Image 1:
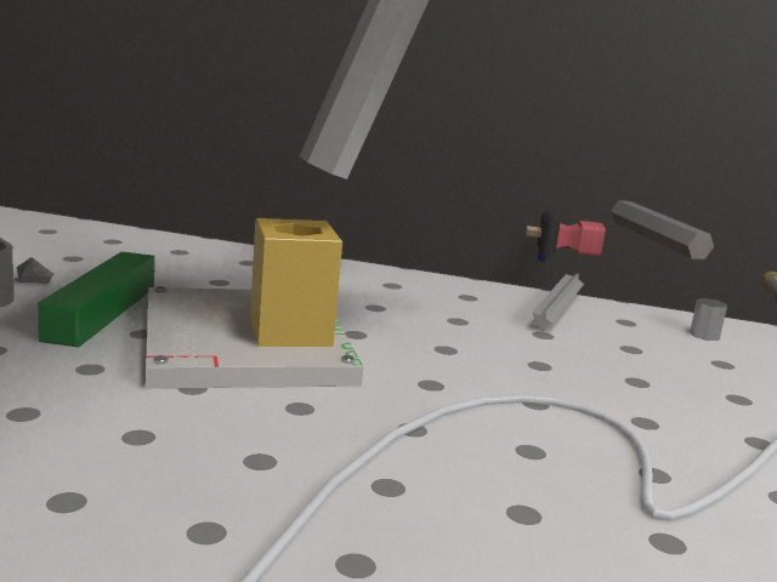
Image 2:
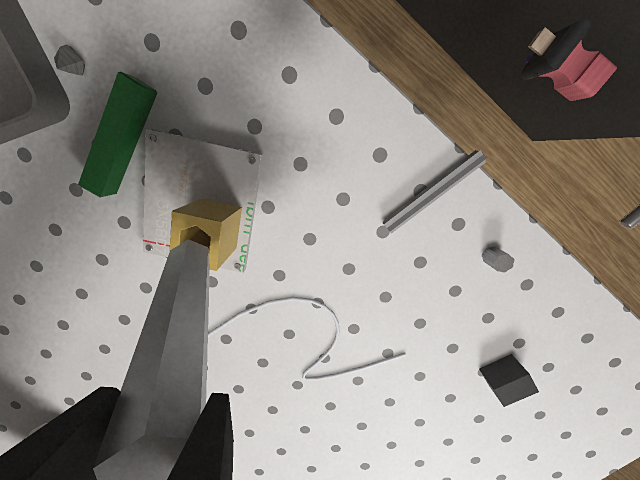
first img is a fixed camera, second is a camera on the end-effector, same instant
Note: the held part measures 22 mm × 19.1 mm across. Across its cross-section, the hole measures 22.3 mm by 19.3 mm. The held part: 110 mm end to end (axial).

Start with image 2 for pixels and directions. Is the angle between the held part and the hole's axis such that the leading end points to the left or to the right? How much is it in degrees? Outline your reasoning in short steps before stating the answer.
Leading end at (190, 257)
50 mm back along its center line: (181, 308)
If it were straight, that would be at (132, 305)
The difference has a component of 42.9 px to the right
At about 2.52 px/mm, that's 42.9 / 2.52 = 17.0 mm
Its rear end leans asin(17.0 / 50) = 20° that way, so its leading end points to the left
So: left, 20°
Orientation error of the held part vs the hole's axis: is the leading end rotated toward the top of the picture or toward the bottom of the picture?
up
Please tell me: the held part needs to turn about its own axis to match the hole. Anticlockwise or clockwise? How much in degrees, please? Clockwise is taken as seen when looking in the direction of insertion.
clockwise, 10°
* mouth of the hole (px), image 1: (297, 229)
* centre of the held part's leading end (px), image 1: (323, 167)
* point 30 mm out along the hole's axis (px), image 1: (302, 158)
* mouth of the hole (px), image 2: (194, 242)
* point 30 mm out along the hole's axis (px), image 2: (170, 259)
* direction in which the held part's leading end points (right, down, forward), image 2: [-0.32, -0.36, 0.88]
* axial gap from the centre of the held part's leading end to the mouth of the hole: 26.3 mm
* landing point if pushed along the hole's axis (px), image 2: (208, 242)
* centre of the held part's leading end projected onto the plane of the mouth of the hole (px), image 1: (318, 229)
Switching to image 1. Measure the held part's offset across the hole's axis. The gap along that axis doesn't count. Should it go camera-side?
Yes.
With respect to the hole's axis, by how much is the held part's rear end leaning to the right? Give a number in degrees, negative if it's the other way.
+20
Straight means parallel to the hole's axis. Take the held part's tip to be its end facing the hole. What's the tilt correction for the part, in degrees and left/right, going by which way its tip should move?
20° right
